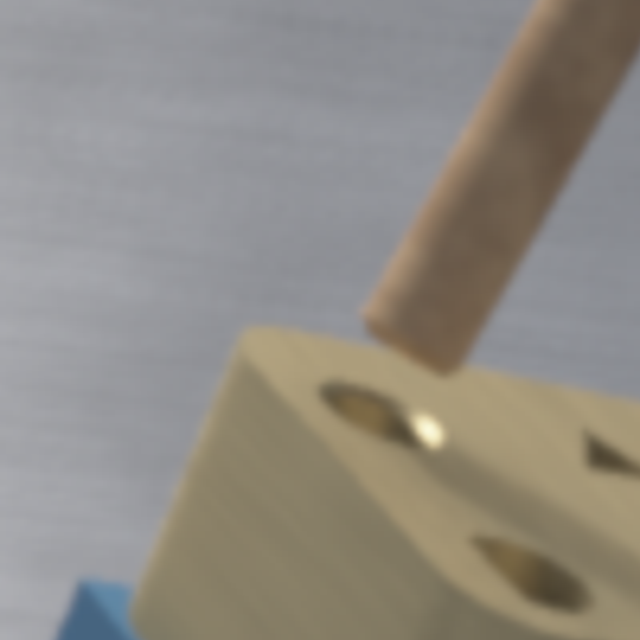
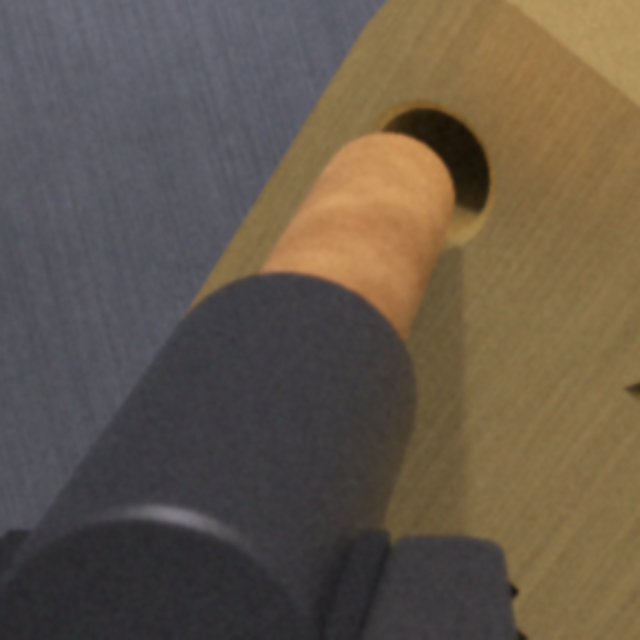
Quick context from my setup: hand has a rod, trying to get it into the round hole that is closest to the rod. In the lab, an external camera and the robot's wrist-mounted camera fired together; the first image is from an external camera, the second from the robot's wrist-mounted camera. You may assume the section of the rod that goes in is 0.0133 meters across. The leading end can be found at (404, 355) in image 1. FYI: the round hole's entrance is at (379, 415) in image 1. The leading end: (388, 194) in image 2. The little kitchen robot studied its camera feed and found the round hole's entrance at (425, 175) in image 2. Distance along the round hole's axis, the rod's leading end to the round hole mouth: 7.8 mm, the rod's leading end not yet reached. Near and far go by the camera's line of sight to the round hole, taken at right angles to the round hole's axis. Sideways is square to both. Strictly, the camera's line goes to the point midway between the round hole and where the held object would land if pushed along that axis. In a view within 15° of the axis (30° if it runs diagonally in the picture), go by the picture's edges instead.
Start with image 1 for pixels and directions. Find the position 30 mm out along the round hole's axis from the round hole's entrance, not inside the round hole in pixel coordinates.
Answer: (481, 181)
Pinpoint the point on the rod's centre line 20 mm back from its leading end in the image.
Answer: (490, 202)
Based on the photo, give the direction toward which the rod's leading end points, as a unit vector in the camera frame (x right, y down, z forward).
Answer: [-0.50, 0.85, 0.17]
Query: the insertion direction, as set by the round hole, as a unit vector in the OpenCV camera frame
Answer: [-0.38, 0.78, 0.50]
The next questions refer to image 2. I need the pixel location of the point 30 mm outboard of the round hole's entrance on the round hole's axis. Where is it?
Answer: (266, 264)
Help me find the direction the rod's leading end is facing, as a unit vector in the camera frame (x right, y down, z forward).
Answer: [0.00, -0.16, 0.99]
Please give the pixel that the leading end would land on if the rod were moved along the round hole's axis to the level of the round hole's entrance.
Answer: (425, 174)
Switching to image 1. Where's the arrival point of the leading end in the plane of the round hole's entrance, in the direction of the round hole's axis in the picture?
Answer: (378, 414)
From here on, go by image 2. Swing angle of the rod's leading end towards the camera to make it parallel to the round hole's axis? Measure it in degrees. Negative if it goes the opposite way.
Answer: 18
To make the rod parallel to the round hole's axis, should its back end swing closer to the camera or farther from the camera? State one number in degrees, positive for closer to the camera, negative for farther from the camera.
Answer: -18
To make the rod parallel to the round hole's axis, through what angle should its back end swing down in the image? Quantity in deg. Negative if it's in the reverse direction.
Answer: -10
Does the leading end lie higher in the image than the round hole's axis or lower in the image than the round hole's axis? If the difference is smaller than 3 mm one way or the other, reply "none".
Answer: none
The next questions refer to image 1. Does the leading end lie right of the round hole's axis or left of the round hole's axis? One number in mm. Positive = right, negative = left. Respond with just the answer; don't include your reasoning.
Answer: 0
